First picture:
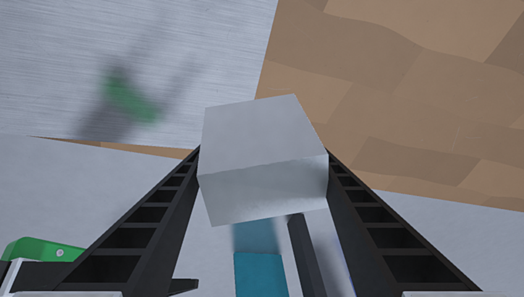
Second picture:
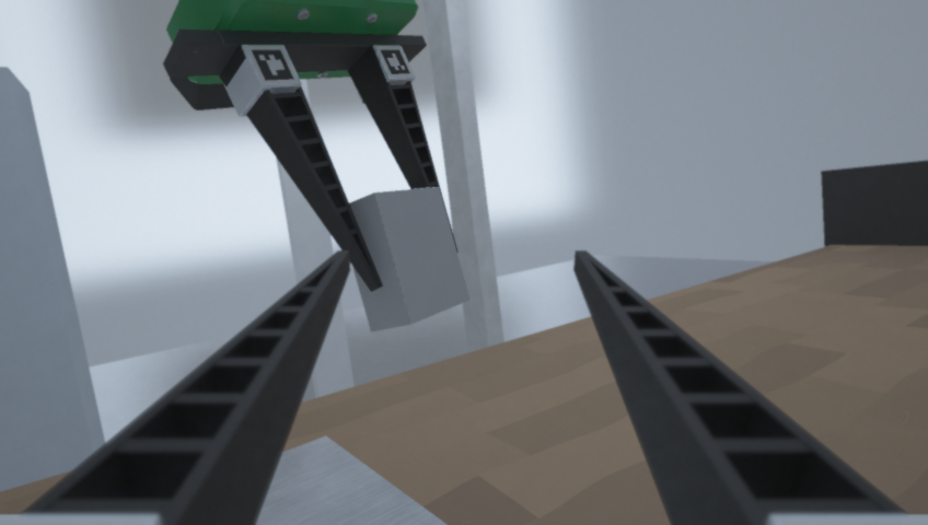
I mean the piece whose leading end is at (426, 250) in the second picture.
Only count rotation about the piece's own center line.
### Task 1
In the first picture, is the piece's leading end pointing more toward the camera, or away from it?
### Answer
Away
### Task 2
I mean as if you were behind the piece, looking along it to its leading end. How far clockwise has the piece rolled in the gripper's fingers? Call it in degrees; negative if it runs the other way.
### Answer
-6
